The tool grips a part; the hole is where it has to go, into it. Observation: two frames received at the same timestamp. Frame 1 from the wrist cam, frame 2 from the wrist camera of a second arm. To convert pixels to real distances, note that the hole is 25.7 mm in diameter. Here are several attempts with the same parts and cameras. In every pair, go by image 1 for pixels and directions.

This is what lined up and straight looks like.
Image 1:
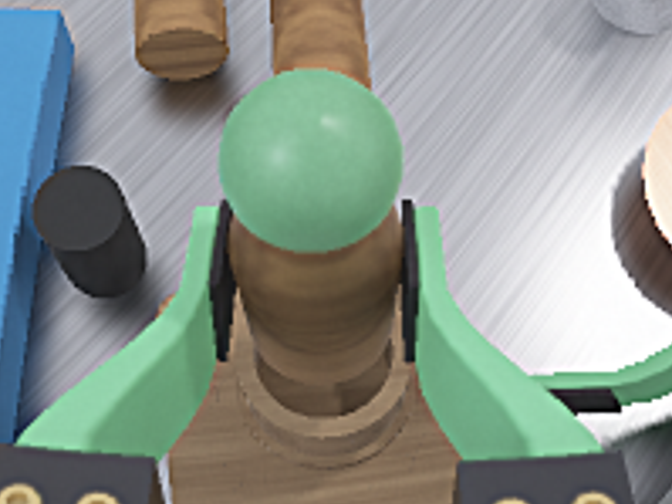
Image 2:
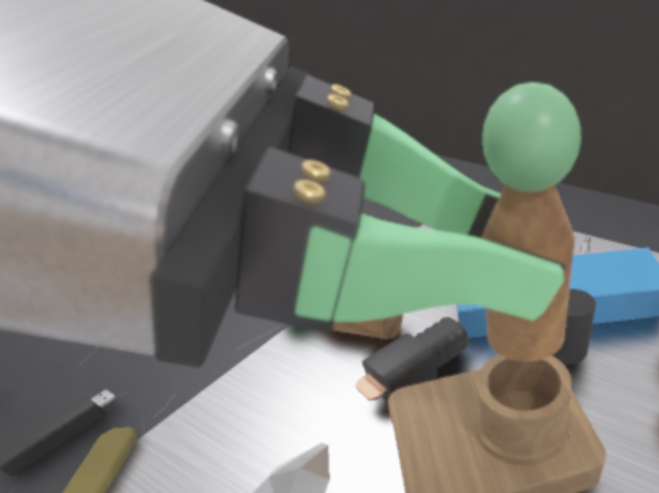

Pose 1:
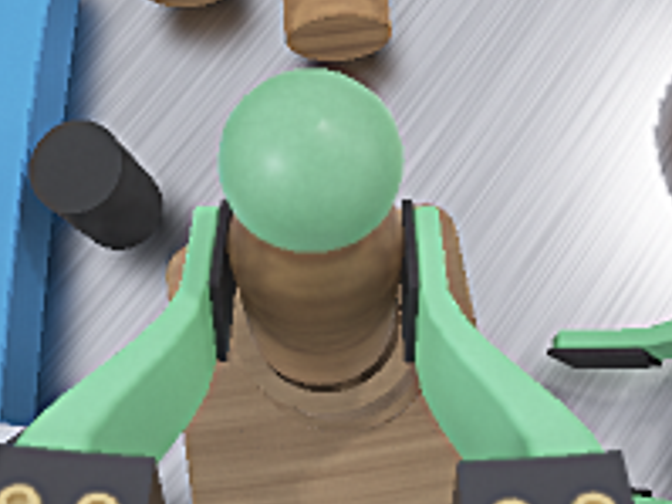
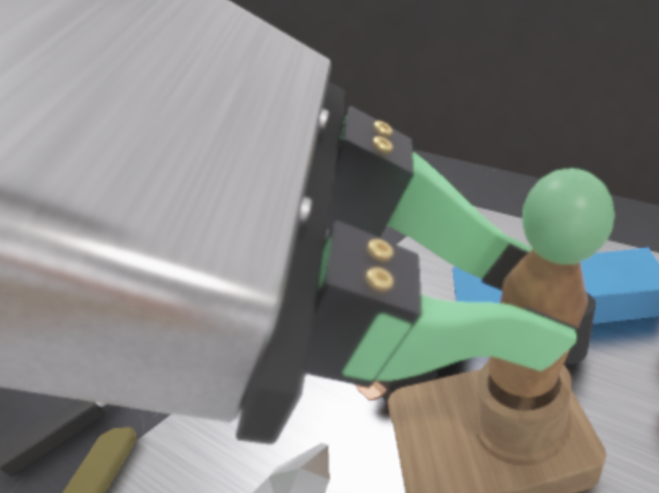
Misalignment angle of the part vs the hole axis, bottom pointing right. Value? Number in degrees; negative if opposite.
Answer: -7
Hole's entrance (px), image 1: (326, 320)
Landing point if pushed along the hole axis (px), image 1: (326, 323)

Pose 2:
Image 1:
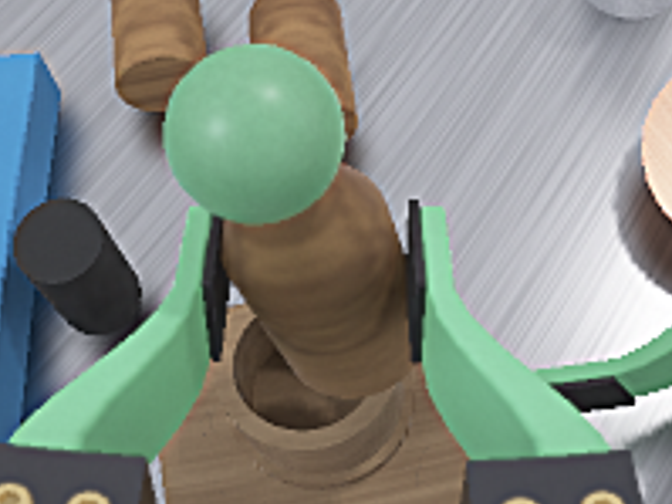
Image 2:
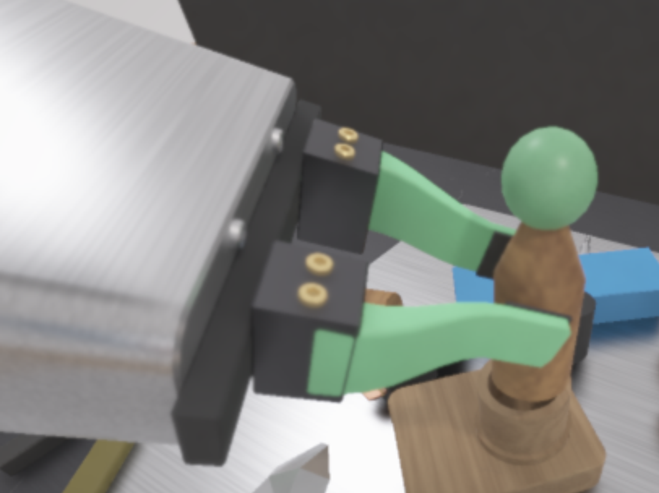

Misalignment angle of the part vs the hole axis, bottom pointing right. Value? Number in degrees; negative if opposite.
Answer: 5
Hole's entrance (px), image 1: (304, 362)
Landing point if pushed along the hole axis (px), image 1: (363, 360)
